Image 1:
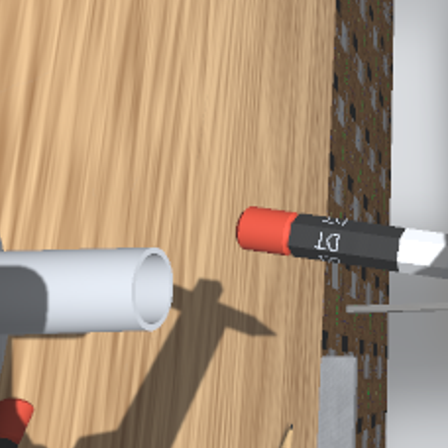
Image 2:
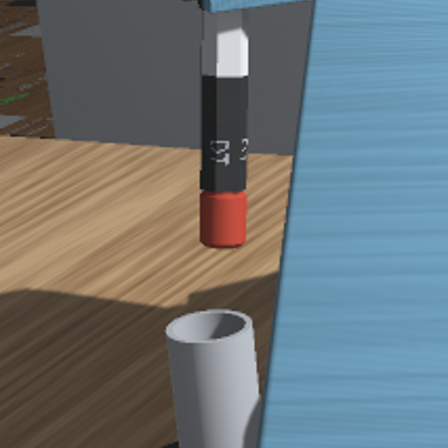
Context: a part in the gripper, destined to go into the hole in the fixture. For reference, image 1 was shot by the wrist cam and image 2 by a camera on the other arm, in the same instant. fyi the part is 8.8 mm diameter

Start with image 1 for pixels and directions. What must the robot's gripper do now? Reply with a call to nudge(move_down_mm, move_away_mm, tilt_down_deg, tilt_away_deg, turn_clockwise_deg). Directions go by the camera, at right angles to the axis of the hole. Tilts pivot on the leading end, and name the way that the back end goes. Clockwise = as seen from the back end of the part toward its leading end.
nudge(12.1, 9.1, -10, 3, 0)
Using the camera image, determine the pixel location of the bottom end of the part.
[243, 227]
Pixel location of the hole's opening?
[153, 288]
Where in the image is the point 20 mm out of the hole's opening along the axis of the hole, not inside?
[249, 285]
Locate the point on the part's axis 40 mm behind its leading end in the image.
[440, 255]
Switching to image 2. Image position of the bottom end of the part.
[222, 245]
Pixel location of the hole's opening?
[209, 326]
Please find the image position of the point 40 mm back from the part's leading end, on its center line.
[225, 33]
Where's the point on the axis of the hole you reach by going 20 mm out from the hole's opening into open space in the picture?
[199, 233]
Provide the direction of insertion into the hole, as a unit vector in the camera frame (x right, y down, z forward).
[0.04, 0.93, 0.37]
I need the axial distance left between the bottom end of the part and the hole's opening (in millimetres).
22 mm
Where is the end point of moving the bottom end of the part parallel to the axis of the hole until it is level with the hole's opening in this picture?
[233, 351]
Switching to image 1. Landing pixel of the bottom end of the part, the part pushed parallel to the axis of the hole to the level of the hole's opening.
[131, 230]
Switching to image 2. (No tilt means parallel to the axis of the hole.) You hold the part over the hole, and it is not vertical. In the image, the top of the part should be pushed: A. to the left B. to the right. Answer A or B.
A
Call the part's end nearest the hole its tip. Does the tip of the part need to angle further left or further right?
Further right
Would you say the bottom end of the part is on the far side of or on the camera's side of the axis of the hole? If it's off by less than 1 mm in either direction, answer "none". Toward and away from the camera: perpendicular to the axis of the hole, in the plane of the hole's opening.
camera's side
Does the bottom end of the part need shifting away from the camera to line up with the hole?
yes
